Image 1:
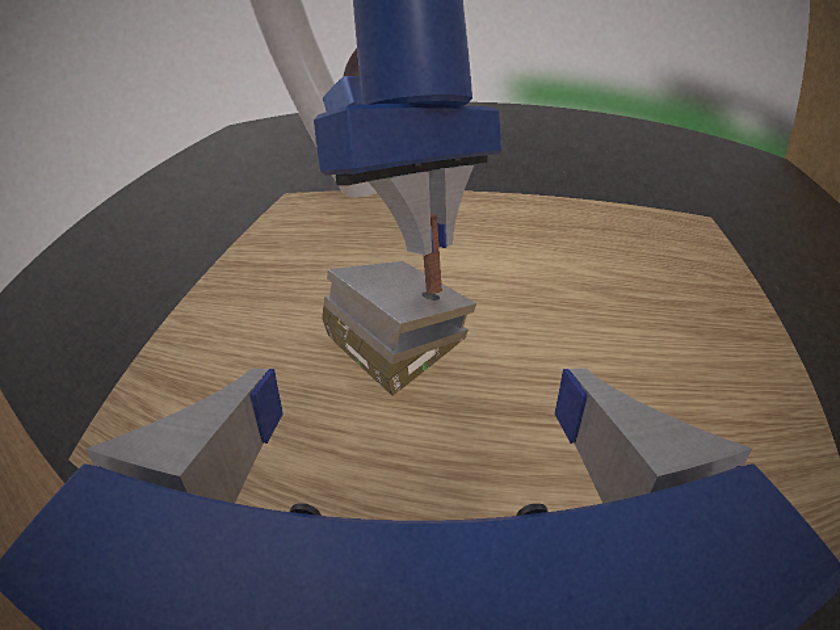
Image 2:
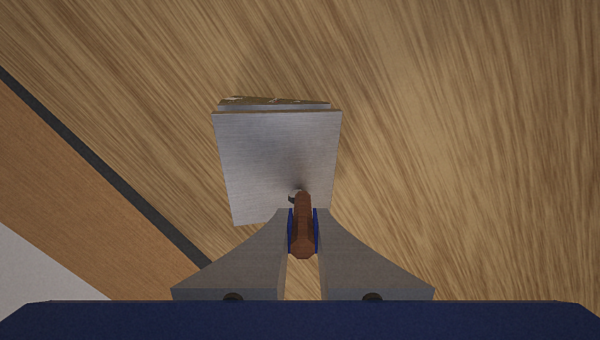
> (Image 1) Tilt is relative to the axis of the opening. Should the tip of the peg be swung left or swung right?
It should be swung left.
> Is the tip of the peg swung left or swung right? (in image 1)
It's swung right.
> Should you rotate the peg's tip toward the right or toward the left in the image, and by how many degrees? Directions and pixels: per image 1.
Toward the left, 17°
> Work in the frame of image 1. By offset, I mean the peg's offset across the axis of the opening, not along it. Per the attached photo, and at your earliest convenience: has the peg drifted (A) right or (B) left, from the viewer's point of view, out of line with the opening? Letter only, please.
A
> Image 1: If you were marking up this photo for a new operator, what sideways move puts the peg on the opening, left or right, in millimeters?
Left, 1.4 mm
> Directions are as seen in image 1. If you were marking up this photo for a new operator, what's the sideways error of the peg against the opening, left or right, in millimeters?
Right, 1.4 mm
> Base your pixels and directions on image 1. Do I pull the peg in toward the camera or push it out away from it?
Pull it in toward the camera, 3.3 mm.
